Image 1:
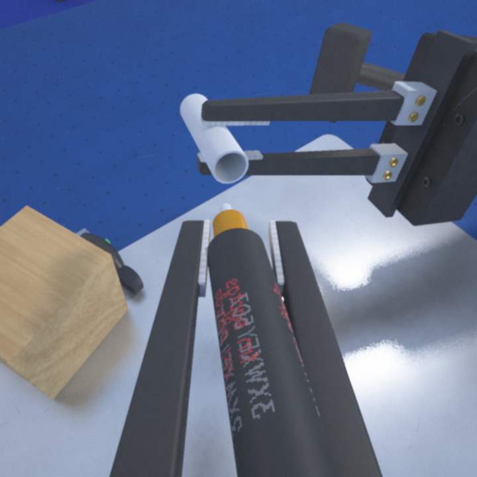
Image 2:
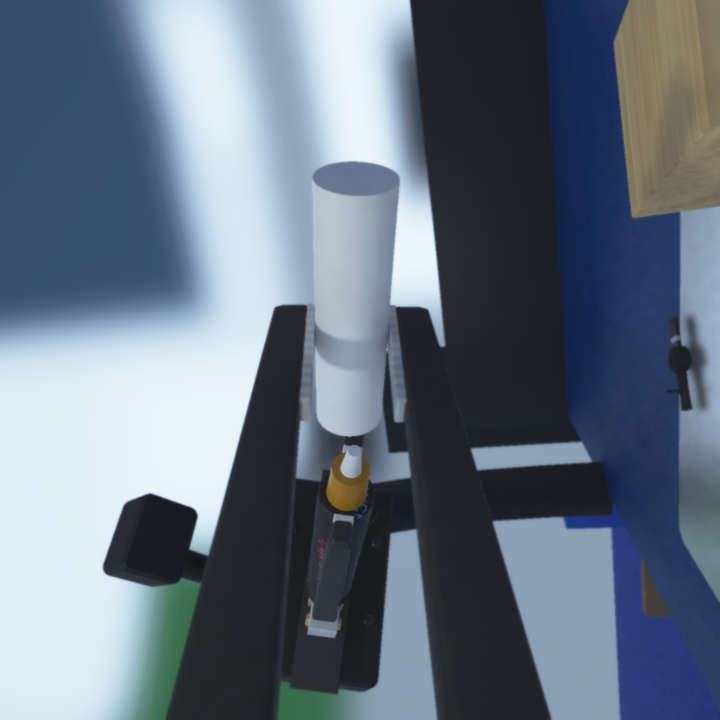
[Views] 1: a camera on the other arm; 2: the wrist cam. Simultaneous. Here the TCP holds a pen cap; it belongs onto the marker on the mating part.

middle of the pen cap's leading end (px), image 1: (230, 167)
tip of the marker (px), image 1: (225, 207)
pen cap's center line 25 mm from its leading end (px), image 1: (212, 138)
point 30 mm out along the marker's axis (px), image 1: (216, 168)
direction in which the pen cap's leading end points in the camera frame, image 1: [0.32, 0.65, -0.69]
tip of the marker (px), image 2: (354, 450)
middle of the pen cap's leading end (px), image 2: (349, 413)
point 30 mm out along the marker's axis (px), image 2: (367, 383)
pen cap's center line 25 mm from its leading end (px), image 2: (351, 326)
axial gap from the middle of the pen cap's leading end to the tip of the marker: 24 mm
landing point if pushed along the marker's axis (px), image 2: (340, 465)
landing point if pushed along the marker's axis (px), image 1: (240, 199)

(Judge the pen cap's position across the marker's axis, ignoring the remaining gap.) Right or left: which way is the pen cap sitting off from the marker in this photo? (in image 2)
left

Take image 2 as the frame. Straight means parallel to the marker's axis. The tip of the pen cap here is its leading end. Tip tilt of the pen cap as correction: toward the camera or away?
As correction, the tip should be tilted 10° away from the camera.

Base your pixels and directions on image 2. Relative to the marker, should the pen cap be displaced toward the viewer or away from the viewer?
Away from the viewer

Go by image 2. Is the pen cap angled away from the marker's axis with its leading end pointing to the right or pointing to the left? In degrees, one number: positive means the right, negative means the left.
5

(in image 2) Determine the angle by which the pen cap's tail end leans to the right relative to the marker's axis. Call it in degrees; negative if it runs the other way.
-5

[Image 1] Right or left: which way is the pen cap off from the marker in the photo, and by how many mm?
Right, 6 mm

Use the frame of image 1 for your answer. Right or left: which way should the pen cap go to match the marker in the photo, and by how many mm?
Left, 6 mm
